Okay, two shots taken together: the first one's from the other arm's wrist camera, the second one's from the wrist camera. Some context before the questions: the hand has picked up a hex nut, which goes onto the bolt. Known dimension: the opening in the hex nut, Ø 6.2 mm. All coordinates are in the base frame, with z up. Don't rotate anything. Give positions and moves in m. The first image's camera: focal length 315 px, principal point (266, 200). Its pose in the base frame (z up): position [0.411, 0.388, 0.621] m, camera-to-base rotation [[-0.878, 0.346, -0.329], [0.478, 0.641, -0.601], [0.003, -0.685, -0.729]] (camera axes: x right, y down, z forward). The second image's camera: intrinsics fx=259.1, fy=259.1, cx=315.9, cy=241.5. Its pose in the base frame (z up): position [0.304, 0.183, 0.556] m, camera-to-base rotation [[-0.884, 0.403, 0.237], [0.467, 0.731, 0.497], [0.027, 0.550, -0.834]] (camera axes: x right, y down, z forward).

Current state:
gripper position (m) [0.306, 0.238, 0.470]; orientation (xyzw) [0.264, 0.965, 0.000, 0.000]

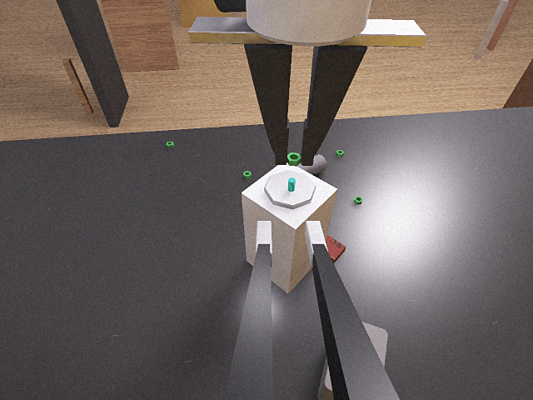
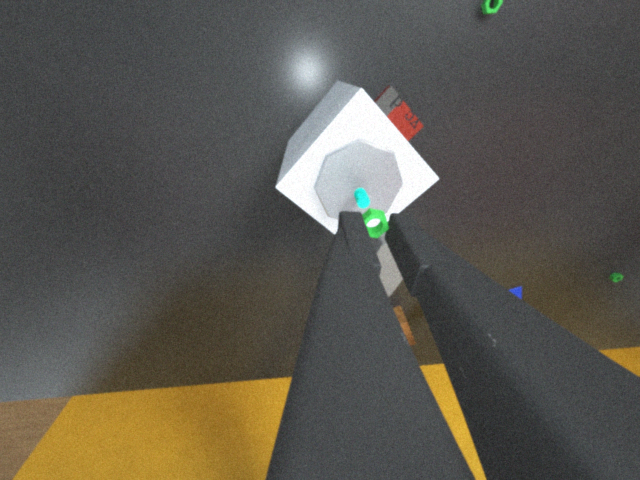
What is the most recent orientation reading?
[0.264, 0.965, 0.000, 0.000]
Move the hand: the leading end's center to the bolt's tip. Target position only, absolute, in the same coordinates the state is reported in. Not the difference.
[0.306, 0.239, 0.453]
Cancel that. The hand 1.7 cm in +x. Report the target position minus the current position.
[0.017, 0.000, 0.000]
